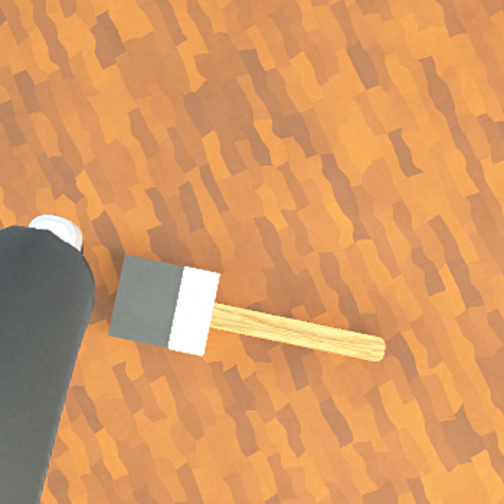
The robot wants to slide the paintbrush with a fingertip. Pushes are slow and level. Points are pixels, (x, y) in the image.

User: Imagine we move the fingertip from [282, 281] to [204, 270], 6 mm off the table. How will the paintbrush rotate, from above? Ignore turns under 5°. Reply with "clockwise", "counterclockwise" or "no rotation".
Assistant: counterclockwise
